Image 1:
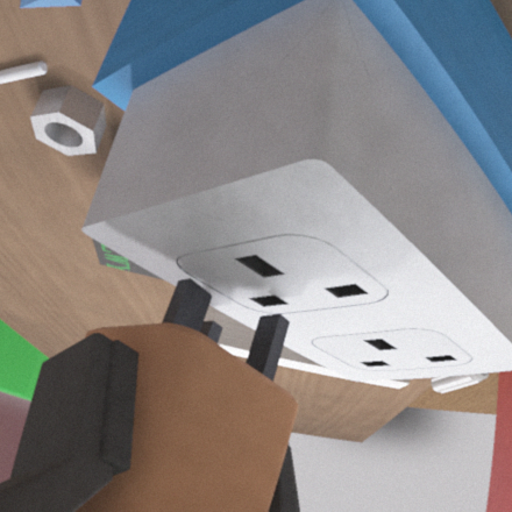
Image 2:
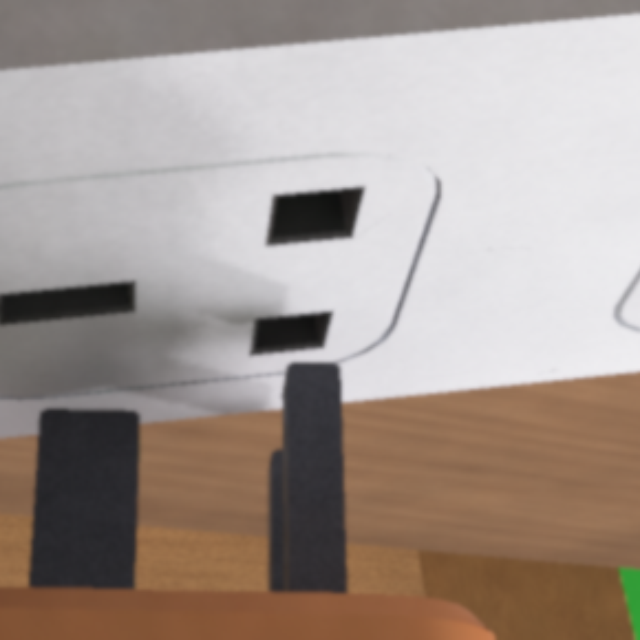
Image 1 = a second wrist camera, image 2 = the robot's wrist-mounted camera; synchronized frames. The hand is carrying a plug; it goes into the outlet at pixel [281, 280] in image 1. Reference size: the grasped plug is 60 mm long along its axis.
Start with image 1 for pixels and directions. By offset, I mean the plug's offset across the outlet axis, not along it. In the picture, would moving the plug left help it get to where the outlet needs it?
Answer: No

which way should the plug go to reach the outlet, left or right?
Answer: right

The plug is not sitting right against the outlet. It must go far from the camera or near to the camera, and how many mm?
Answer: Near to the camera, by 15 mm.

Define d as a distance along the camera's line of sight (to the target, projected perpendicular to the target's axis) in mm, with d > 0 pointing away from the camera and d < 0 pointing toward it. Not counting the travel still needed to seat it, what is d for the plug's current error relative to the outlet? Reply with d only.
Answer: 15

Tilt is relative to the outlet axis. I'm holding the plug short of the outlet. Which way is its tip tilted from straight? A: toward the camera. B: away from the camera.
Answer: B

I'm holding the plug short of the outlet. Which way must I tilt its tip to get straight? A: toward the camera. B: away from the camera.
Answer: A

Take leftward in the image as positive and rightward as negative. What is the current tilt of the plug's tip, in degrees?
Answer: -5.1°

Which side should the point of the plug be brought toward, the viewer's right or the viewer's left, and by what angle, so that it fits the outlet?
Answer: The viewer's left, 5.1°
